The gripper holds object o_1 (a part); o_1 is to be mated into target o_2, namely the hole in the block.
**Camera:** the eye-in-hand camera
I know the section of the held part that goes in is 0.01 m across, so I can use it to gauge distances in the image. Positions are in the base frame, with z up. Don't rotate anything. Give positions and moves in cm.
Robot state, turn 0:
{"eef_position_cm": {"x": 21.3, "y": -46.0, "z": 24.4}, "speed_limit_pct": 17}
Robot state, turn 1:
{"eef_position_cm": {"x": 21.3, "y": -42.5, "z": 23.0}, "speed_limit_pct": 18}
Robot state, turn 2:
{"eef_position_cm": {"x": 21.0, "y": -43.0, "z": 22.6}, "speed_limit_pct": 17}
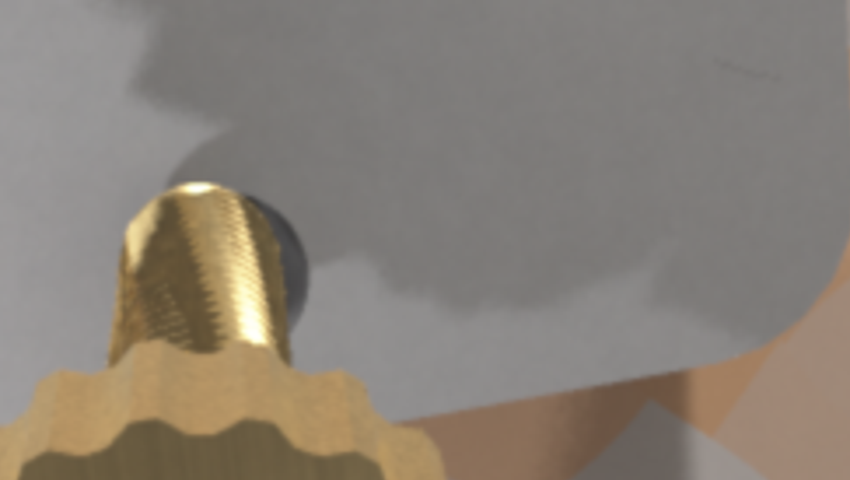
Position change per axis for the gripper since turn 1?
{"x": -0.3, "y": -0.5, "z": -0.4}

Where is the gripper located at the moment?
{"x": 21.0, "y": -43.0, "z": 22.6}
